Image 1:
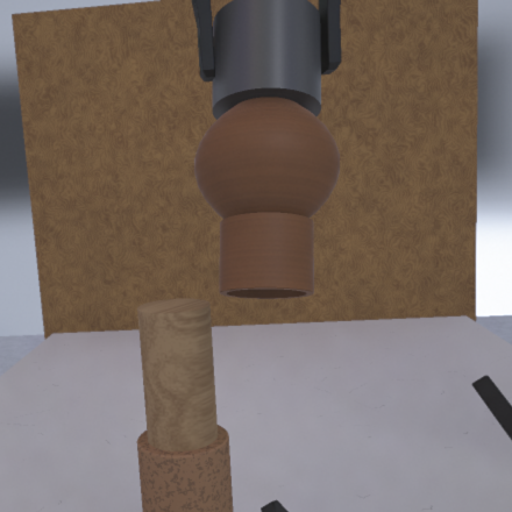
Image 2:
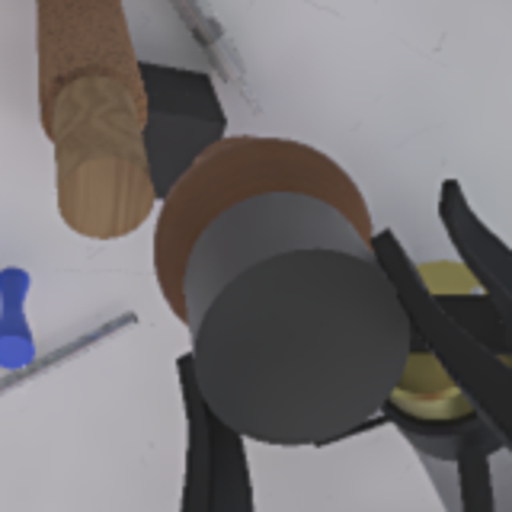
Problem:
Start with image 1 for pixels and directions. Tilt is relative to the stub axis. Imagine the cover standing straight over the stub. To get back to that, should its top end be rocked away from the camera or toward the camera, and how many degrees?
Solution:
Toward the camera, 17.0 degrees.
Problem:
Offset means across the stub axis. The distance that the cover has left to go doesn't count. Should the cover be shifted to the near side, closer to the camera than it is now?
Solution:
No
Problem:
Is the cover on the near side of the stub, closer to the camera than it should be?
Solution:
Yes
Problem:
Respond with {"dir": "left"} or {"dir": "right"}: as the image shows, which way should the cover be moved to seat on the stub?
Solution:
{"dir": "left"}
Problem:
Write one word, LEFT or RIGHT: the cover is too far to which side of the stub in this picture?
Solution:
RIGHT
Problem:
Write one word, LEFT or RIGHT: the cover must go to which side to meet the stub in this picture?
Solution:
LEFT
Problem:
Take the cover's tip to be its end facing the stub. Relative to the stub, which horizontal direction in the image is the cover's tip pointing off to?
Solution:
Left
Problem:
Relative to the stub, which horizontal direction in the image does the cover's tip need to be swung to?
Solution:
Right
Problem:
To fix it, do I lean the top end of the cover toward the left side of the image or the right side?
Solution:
Left side
